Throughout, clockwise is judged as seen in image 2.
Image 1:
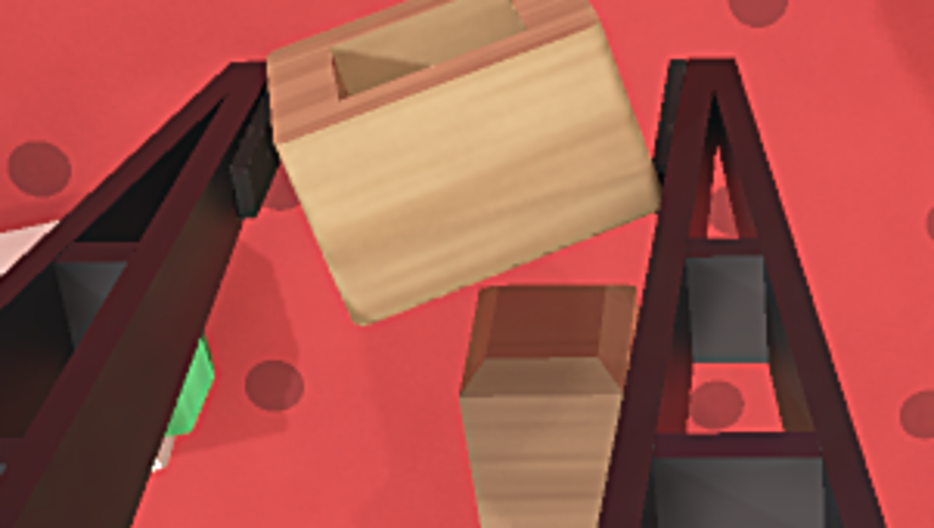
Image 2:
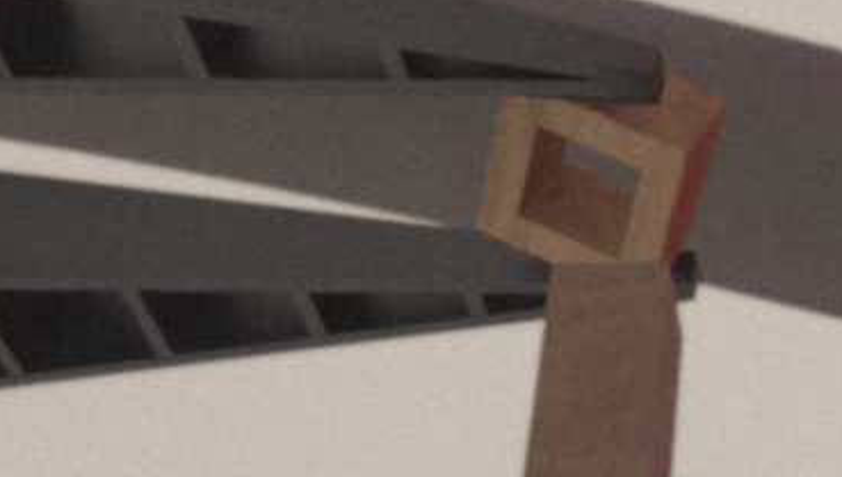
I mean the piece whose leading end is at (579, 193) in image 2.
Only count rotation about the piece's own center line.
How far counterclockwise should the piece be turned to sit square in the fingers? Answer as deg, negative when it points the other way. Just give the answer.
16
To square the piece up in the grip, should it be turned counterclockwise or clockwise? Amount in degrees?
16° counterclockwise
